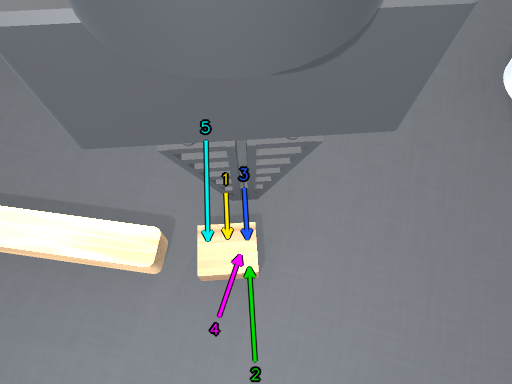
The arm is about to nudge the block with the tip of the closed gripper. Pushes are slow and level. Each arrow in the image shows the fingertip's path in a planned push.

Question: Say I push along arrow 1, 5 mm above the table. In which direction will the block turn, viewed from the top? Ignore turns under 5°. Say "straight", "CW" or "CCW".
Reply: straight
